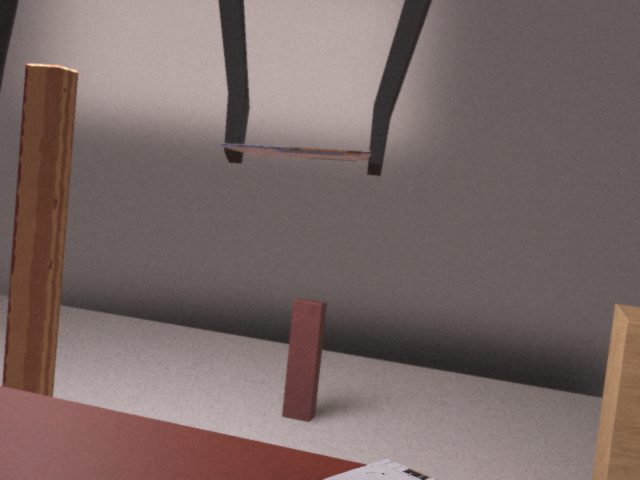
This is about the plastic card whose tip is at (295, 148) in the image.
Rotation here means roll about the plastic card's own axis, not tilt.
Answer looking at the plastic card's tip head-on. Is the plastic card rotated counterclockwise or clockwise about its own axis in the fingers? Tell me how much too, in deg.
1.8° counterclockwise

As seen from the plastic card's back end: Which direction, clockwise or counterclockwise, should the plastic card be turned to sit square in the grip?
counterclockwise

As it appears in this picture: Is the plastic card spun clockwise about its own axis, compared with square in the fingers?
no
